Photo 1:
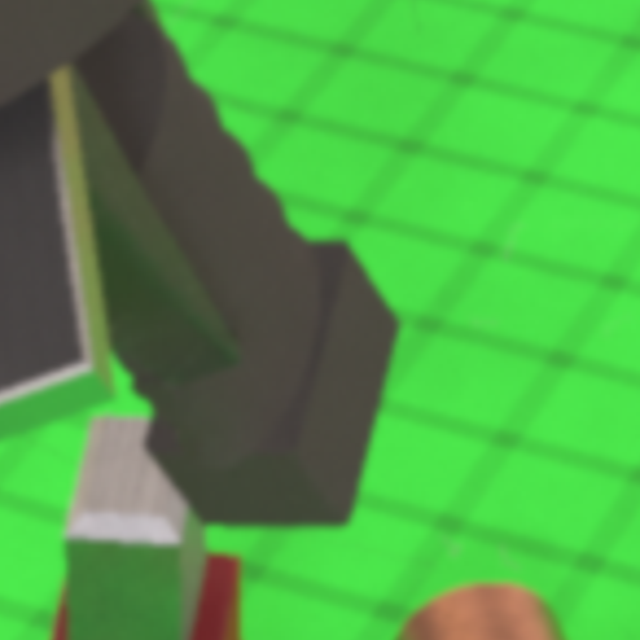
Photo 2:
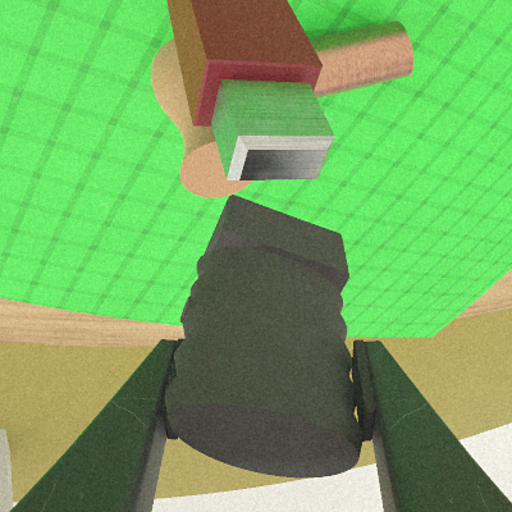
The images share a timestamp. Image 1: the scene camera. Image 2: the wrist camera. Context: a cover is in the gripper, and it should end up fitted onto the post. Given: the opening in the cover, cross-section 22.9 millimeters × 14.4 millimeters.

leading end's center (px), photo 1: (301, 422)
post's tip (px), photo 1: (134, 465)
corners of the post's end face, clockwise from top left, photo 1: (106, 414), (184, 419), (163, 517), (84, 511)
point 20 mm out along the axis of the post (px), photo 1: (130, 318)
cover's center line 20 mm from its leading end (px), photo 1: (231, 323)
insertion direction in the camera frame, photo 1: [0.04, 0.80, 0.59]
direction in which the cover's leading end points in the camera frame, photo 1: [0.41, 0.53, 0.74]
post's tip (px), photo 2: (283, 165)
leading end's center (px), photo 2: (272, 247)
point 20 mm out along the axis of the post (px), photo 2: (311, 240)
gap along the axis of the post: 7.3 mm
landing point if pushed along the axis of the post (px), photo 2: (264, 222)
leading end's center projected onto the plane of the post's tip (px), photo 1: (301, 475)

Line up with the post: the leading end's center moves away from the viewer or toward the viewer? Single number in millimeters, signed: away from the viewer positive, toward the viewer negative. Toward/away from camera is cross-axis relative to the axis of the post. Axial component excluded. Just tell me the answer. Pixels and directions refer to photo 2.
-16.5

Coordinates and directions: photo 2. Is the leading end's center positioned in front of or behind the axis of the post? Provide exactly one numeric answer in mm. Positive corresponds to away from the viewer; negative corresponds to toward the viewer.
+16.5

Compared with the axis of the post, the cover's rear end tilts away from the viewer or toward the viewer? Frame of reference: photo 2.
toward

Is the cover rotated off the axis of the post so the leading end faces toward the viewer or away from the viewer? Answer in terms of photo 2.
away

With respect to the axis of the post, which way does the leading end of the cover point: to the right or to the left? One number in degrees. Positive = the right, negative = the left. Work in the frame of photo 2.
+9

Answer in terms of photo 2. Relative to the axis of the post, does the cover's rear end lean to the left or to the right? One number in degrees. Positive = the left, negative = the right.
+9

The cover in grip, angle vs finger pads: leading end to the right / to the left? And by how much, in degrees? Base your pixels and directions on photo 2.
0°

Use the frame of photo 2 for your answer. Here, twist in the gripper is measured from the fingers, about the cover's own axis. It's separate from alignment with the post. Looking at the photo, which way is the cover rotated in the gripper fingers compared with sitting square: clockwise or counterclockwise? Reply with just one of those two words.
clockwise

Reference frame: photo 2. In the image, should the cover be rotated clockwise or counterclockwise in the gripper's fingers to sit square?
counterclockwise

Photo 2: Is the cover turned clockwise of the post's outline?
Yes.
